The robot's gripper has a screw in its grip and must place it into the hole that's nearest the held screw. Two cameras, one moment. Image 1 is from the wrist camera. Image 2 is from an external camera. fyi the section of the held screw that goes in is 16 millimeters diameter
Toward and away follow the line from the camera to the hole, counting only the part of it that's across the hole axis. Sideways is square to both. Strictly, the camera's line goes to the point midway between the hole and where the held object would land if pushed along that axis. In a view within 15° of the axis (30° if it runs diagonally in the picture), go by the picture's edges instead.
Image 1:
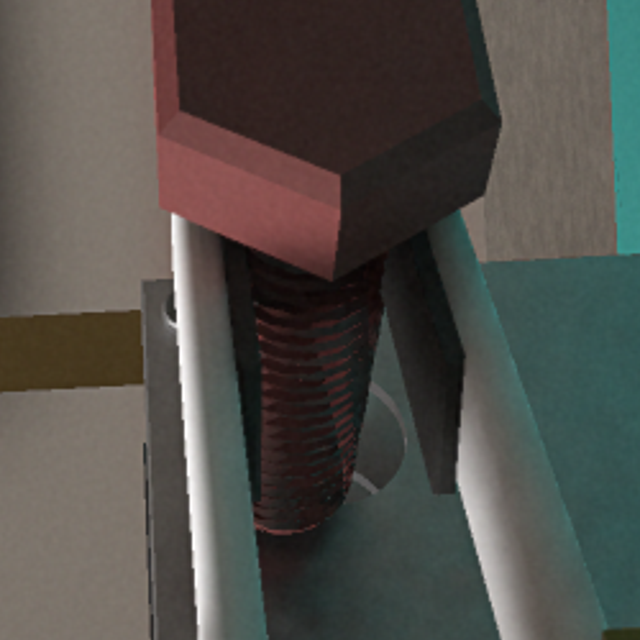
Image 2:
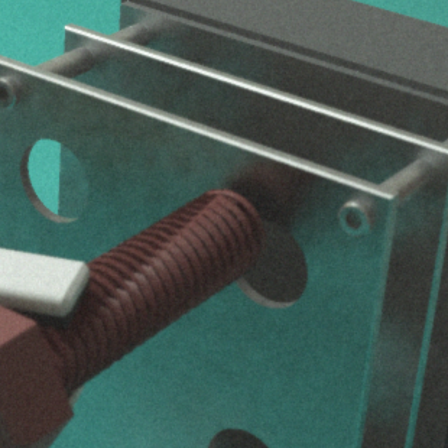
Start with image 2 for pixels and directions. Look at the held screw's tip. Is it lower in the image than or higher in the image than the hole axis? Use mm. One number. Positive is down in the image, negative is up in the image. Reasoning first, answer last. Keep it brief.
Tip at (230, 230), hole at (266, 263)
Gap along the axis ≈ 3.9 mm
Pushed straight in, it lands at (242, 222)
Its miss has a component of 47.8 px up in the image
Scale that way ≈ 5.71 px/mm
Offset = 47.8 / 5.71 = 8.4 mm
=> -8.4
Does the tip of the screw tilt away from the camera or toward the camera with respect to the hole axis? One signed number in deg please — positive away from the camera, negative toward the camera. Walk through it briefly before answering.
If it were straight, the screw would be seen about 40° from end-on
It's seen about 42° from end-on
Its back end leans 42 - 40 = 2° away from the camera, so its tip points toward the camera
=> -2
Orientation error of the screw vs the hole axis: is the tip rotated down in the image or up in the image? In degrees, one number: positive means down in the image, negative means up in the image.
0
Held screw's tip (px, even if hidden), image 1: (279, 467)
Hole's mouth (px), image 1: (330, 434)
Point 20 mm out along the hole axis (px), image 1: (338, 340)
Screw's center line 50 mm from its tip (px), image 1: (305, 199)
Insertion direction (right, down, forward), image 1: [0.05, 0.64, 0.77]
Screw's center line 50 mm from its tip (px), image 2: (43, 349)
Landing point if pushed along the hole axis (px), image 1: (279, 484)
